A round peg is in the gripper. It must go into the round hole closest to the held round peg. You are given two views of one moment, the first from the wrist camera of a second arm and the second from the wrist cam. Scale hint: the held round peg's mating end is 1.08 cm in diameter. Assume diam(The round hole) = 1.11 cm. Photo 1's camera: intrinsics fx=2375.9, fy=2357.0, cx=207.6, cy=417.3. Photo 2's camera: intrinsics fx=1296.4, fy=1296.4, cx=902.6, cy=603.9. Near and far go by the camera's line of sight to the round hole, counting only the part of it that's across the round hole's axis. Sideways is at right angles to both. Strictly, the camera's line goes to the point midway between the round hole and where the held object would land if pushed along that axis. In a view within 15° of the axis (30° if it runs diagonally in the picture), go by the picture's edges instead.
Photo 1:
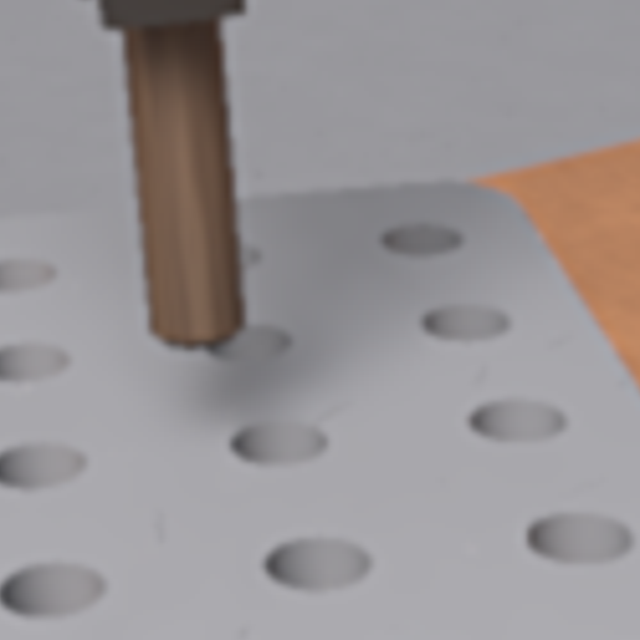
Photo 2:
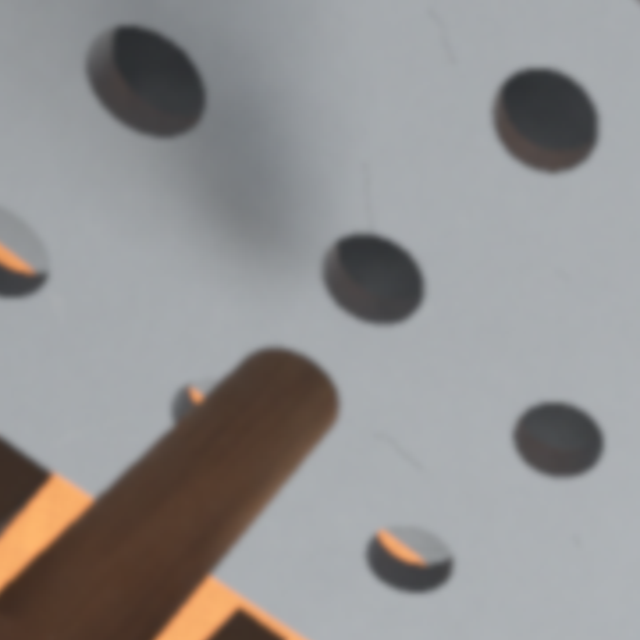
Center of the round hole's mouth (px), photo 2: (373, 280)
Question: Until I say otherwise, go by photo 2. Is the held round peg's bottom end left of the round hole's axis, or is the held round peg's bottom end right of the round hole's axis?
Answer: Left
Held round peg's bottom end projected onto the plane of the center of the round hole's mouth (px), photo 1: (204, 451)
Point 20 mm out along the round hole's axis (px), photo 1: (273, 283)
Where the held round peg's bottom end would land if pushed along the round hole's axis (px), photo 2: (327, 327)
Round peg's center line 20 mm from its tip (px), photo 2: (208, 479)
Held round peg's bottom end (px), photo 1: (199, 337)
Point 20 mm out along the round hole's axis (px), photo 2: (328, 365)
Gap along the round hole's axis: 14.3 mm
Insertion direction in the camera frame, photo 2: [-0.09, -0.62, 0.78]
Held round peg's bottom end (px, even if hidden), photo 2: (292, 389)
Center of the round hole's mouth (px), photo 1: (279, 443)
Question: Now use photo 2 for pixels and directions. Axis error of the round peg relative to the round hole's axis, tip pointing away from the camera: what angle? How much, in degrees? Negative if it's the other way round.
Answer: 0.5
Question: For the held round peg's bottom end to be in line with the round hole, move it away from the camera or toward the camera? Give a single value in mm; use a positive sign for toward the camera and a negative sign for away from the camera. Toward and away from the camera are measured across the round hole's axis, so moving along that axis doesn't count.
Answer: 8.4
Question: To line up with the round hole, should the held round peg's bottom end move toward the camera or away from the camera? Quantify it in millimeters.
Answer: 8.4 mm toward
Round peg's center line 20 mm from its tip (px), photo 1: (183, 162)
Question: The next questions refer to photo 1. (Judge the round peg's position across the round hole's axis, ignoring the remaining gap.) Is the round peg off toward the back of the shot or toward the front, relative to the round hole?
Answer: Toward the front
